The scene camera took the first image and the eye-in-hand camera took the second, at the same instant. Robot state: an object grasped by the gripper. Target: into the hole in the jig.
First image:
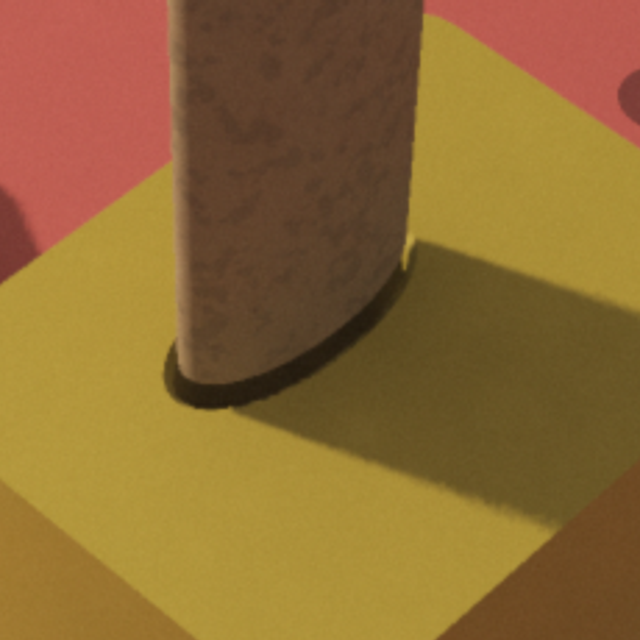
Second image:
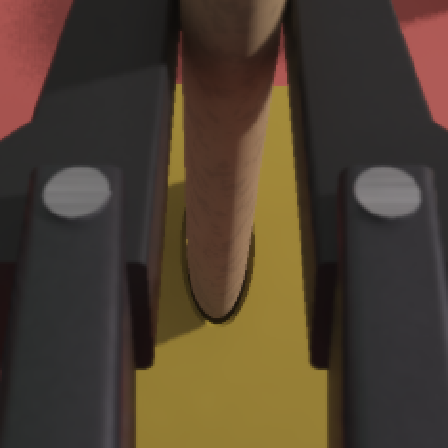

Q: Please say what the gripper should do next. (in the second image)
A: It's lined up and straight, so push it straight in.
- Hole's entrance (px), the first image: (292, 310)
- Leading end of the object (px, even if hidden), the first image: (294, 303)
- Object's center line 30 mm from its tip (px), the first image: (300, 60)
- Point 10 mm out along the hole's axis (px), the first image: (294, 236)
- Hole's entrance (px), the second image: (217, 241)
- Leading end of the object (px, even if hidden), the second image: (217, 240)
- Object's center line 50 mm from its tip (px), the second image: (223, 132)
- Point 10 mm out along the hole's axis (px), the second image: (218, 224)
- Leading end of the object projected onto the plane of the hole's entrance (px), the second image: (216, 242)
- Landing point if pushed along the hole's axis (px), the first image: (293, 311)
